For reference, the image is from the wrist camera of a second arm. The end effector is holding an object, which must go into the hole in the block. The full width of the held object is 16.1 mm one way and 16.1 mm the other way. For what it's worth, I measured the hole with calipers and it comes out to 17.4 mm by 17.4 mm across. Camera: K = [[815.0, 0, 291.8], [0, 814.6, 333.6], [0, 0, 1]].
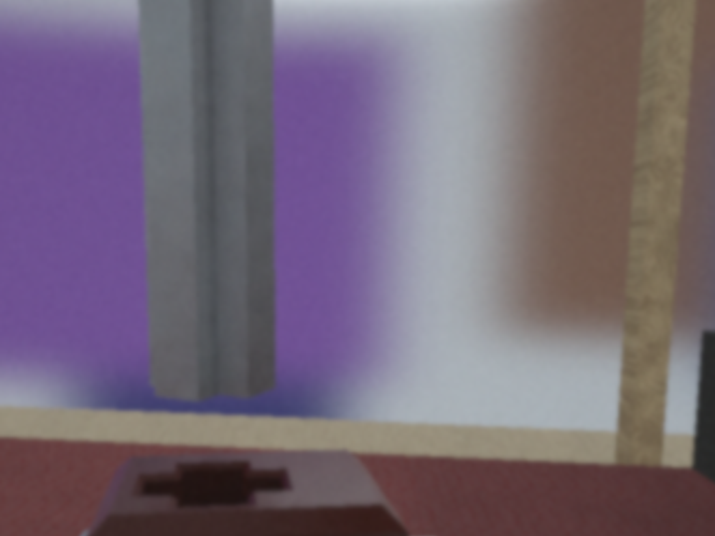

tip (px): x=212, y=387
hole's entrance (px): x=213, y=481
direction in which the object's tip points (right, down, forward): [0.00, 0.99, 0.15]
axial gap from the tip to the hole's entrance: 9.4 mm
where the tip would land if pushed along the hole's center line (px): x=214, y=454
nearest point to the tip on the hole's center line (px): x=211, y=406

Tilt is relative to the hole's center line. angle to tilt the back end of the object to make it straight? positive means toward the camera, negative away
-3°

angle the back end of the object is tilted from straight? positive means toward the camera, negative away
+3°

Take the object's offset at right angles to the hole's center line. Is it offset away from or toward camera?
Away

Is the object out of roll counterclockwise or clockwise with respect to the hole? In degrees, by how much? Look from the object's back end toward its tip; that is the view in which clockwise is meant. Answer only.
35° clockwise

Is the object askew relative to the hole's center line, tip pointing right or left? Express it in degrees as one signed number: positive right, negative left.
0
